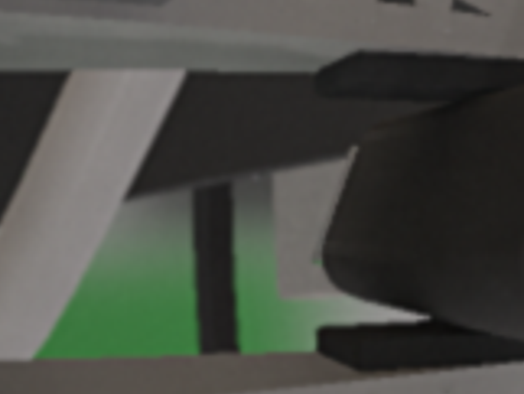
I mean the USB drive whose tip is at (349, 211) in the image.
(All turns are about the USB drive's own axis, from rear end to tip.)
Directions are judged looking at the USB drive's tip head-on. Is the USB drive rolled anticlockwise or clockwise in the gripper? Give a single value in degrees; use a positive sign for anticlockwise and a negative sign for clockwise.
22
